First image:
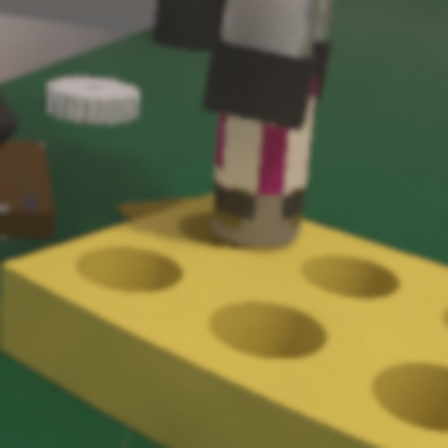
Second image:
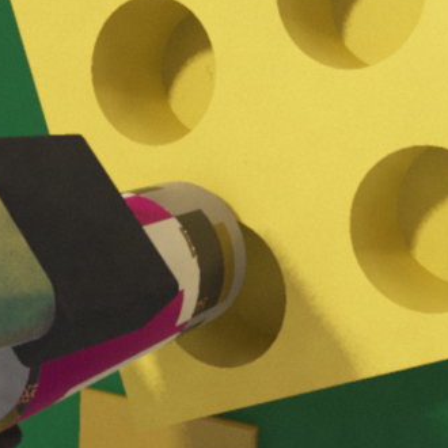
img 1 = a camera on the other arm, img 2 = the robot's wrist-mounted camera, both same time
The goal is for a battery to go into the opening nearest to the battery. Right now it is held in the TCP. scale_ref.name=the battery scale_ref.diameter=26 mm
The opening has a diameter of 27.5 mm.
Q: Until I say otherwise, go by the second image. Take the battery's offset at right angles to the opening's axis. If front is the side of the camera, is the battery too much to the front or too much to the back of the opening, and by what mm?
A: Too much to the back, 3.2 mm.
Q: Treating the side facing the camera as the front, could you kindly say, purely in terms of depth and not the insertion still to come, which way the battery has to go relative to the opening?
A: Toward the front
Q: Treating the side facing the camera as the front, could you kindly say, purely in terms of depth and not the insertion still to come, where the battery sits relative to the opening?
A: Behind it
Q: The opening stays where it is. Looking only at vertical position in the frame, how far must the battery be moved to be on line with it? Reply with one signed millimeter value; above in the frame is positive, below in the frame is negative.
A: -8.7 mm
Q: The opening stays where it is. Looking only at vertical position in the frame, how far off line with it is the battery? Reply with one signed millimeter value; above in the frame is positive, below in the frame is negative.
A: +8.7 mm
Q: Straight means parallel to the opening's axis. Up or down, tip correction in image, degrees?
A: Down 2°
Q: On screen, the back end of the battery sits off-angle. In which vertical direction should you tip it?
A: Up
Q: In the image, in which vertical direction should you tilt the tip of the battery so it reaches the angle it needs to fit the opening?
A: Down
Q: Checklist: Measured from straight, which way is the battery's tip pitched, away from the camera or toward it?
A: The tip is pitched 2° away from the camera.
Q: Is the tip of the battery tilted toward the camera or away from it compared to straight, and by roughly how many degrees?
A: Away from the camera, 2°
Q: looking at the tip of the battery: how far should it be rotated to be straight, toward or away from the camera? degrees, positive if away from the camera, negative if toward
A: -2°
